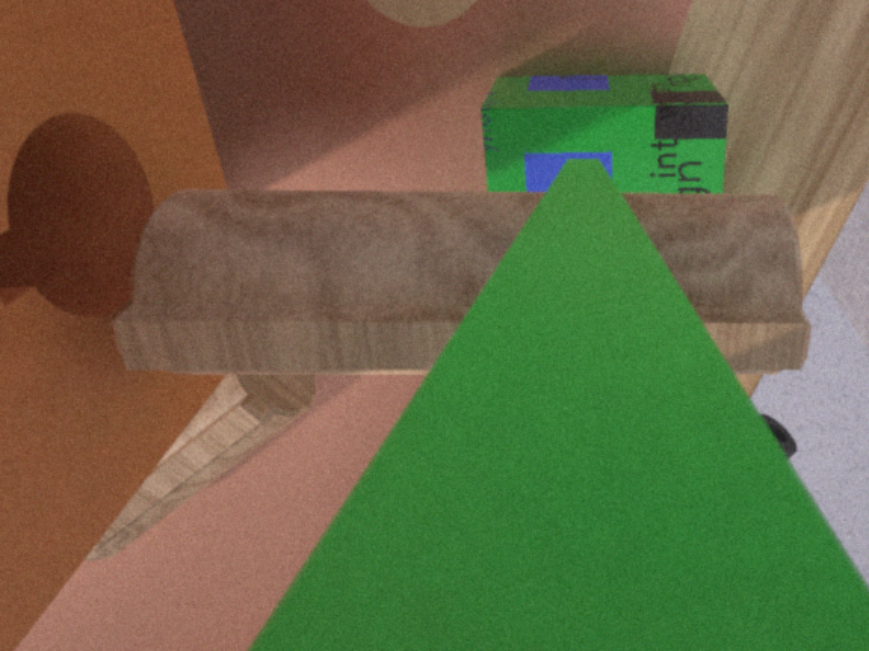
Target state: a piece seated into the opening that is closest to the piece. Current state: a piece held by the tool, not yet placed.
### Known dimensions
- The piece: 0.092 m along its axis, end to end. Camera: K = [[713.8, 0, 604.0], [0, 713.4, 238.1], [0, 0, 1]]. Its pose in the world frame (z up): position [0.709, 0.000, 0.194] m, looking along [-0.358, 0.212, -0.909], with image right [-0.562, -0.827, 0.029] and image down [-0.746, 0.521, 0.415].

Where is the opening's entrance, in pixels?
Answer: [91, 215]
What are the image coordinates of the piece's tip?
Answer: [183, 281]
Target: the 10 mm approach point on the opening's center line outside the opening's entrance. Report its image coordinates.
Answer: [162, 211]
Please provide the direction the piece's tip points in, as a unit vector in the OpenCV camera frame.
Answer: [-1.00, -0.01, -0.03]
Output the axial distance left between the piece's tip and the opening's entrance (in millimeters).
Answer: 8
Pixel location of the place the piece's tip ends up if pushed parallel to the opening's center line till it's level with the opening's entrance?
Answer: [133, 283]
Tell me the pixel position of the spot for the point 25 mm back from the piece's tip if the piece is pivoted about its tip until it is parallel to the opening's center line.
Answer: [346, 271]
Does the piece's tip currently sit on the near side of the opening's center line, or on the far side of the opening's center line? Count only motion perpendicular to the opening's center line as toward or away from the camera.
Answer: far side
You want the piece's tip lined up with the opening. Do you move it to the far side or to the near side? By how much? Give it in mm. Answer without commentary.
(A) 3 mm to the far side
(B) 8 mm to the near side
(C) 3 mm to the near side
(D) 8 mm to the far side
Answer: B
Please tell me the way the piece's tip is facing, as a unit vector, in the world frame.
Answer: [0.58, 0.82, 0.00]
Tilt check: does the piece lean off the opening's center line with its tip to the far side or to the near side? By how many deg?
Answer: 1.3° to the near side
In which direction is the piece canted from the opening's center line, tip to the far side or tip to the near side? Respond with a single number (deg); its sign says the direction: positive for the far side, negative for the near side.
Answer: -1.3
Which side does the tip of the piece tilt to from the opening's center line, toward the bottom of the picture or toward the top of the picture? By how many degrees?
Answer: 3.7° up
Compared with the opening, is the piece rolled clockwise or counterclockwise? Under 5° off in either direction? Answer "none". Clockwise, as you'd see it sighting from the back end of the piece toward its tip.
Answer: none
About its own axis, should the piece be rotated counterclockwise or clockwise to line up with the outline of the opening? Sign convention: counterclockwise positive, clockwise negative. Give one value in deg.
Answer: +1.1
